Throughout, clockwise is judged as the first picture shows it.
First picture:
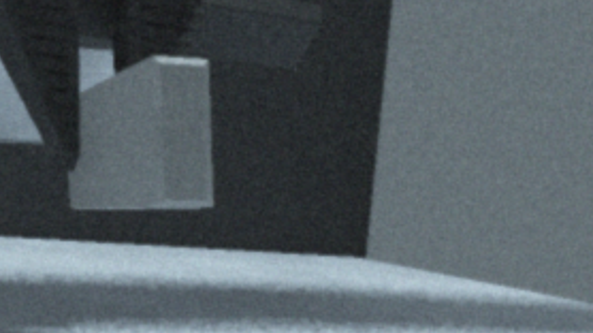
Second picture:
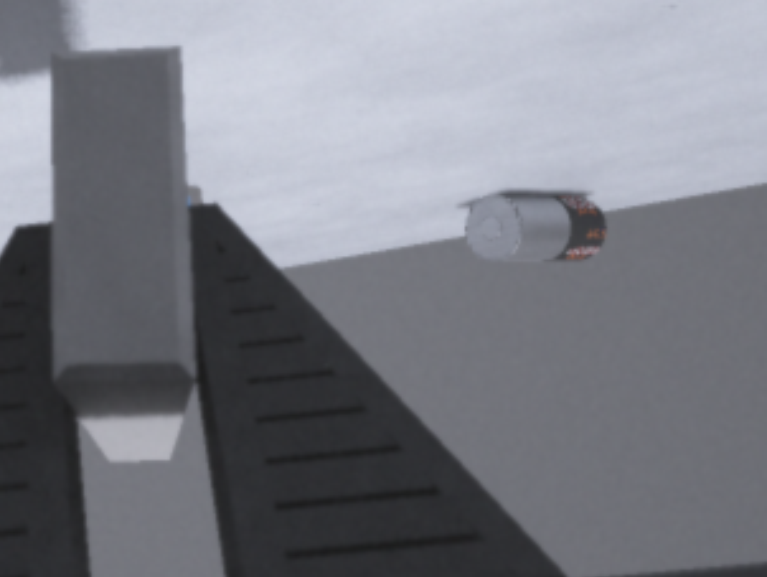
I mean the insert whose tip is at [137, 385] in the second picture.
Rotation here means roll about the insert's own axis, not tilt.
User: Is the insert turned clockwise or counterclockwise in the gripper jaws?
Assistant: counterclockwise
